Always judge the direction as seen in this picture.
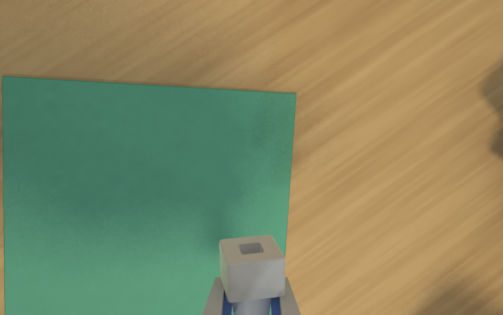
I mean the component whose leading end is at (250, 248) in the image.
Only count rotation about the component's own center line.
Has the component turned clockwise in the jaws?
no

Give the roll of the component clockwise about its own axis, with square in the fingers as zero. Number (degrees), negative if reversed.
-12
